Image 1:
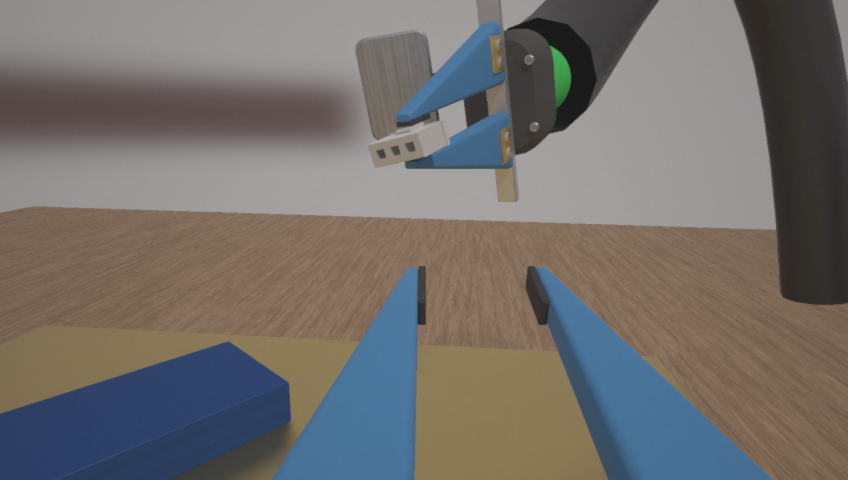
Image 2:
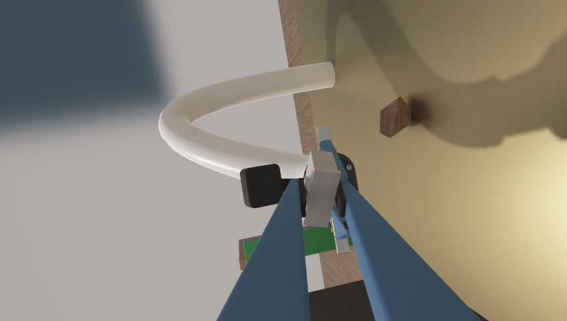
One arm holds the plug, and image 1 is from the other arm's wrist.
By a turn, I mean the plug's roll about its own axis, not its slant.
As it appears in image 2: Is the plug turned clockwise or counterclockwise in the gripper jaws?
clockwise
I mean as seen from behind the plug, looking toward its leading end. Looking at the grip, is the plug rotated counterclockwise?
no
